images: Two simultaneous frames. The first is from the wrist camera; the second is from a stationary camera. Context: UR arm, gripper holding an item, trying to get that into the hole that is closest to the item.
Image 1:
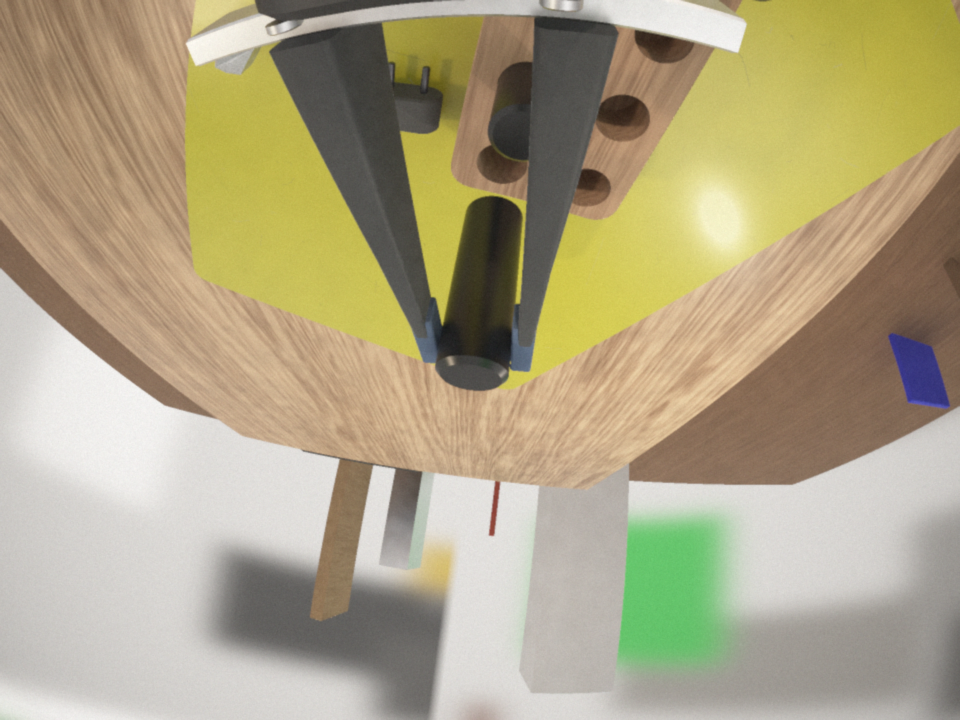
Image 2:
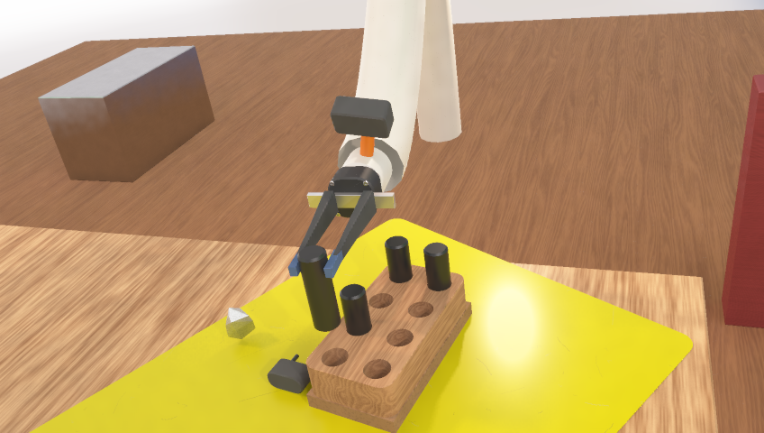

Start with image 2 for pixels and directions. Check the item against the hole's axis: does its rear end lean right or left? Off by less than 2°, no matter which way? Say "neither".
neither
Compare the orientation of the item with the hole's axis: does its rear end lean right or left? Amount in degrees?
left, 1°
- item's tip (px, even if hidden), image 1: [494, 214]
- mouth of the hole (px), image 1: [501, 164]
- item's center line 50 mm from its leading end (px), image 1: [480, 309]
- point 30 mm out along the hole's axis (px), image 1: [496, 202]
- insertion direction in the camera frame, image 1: [0.12, -0.88, 0.46]
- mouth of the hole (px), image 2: [334, 357]
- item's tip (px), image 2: [327, 324]
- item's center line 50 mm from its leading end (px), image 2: [317, 278]
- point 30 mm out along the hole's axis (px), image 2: [329, 331]
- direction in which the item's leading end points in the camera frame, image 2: [0.14, 0.85, 0.51]
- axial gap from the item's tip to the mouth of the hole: 38.2 mm
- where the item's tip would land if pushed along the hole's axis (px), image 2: [334, 357]
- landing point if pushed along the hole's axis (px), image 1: [502, 164]
